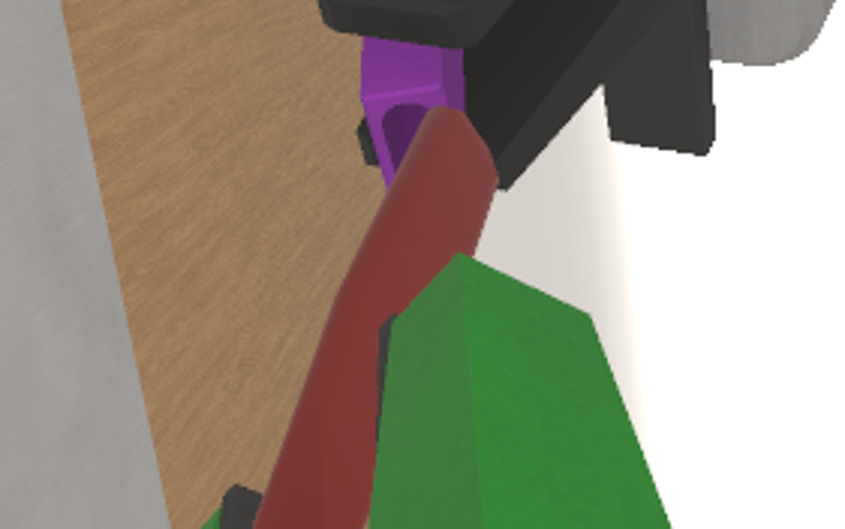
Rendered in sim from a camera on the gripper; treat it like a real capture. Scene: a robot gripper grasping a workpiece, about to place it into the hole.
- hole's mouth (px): [415, 149]
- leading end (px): [467, 136]
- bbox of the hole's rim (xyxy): [381, 103, 448, 192]
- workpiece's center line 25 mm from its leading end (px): [422, 245]
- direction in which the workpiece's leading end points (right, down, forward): [0.17, -0.43, 0.89]
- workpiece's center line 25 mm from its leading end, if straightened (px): [474, 326]
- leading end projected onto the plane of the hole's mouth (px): [467, 127]
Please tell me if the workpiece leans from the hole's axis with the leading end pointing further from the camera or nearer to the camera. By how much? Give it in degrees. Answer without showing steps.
further, 19 degrees
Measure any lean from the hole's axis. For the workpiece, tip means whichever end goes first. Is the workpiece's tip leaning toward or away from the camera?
It's leaning away from the camera.
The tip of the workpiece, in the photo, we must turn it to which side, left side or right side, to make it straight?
left
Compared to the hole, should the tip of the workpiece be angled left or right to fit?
Left.
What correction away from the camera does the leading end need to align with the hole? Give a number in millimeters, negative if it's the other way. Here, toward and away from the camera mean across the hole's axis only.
+2.6
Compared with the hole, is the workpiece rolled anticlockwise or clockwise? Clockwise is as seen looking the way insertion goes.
anticlockwise
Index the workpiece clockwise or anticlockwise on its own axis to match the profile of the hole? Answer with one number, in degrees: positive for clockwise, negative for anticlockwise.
+25
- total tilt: 22 degrees
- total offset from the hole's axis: 5.7 mm
